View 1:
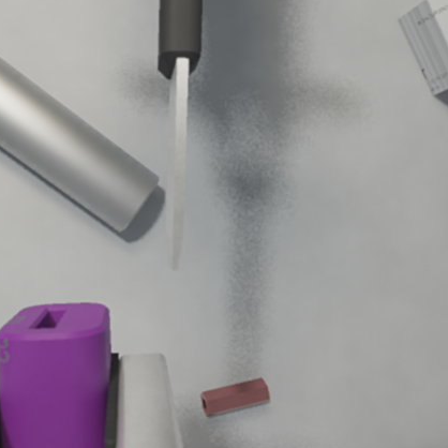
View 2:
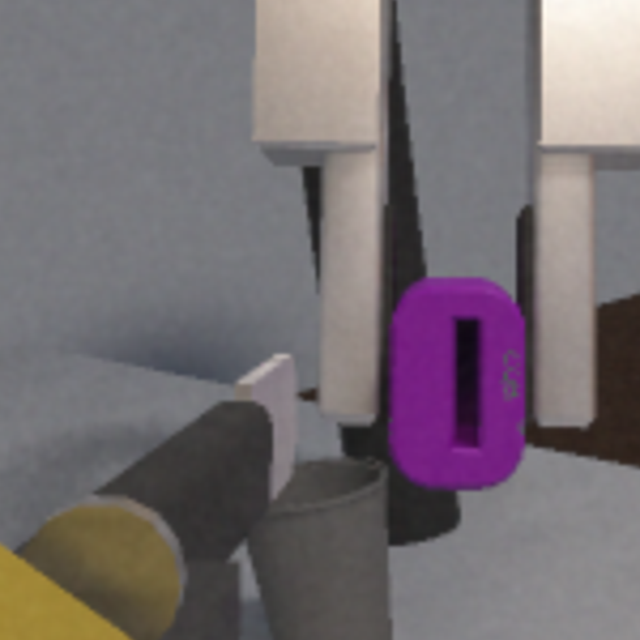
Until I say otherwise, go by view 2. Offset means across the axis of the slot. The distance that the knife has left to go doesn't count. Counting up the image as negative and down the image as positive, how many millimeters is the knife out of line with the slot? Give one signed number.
+2 mm

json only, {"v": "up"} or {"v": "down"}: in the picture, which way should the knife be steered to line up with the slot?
{"v": "up"}

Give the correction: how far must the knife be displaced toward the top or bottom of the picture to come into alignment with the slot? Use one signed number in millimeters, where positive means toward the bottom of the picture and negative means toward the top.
-2 mm

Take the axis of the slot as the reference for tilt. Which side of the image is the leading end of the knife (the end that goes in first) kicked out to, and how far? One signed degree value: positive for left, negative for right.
-3°

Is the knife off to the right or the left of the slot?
It's off to the left.

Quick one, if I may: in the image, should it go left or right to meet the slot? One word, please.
right

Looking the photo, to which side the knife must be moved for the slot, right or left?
Right
